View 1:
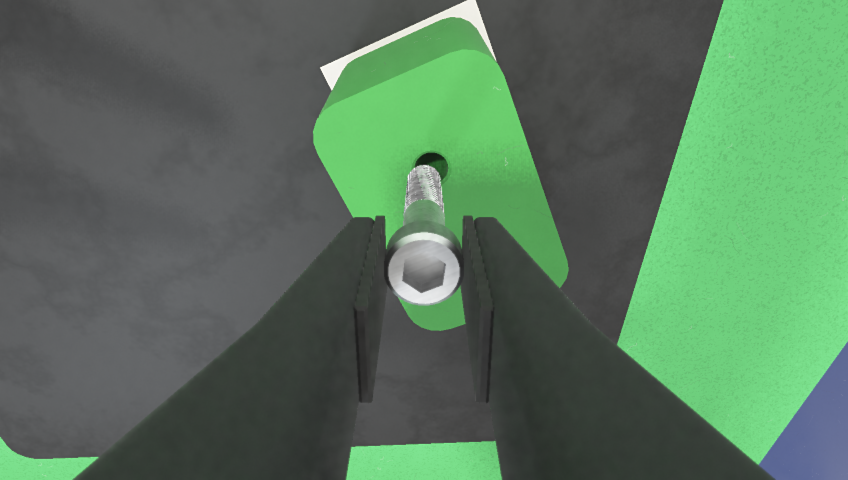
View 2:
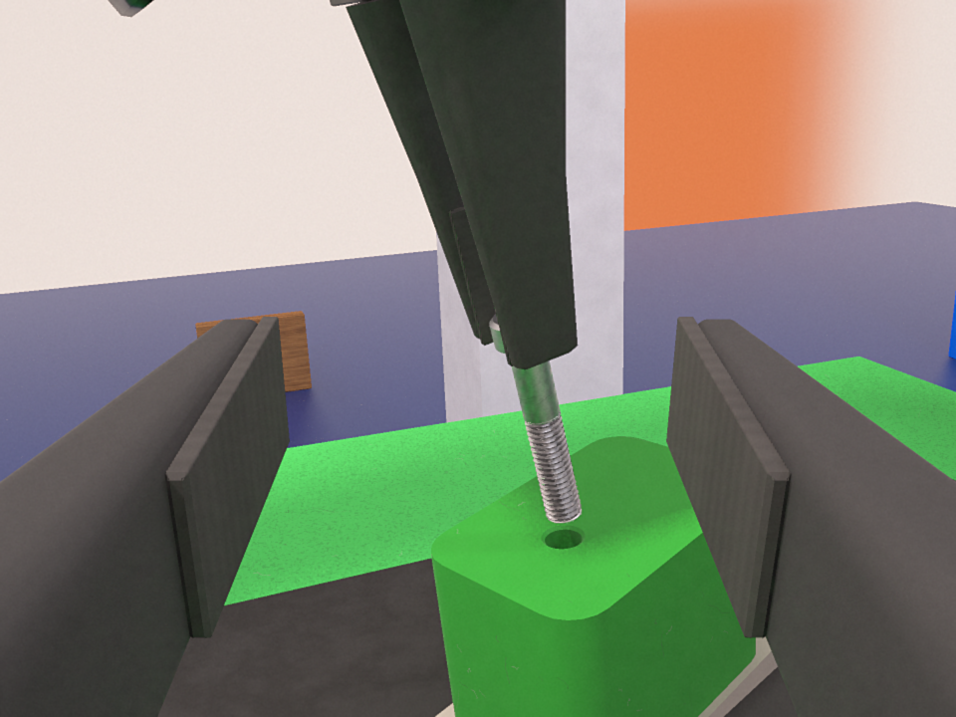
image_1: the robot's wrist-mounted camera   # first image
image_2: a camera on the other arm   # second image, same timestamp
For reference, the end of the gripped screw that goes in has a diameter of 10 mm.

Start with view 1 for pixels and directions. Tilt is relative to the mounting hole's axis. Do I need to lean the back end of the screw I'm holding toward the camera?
No.
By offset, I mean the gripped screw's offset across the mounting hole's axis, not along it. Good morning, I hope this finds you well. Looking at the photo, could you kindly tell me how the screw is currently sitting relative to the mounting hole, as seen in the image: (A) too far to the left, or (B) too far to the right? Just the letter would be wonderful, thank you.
A
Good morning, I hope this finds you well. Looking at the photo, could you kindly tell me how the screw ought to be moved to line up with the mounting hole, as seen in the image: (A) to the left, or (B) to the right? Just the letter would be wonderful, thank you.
B
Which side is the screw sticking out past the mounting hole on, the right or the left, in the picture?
left
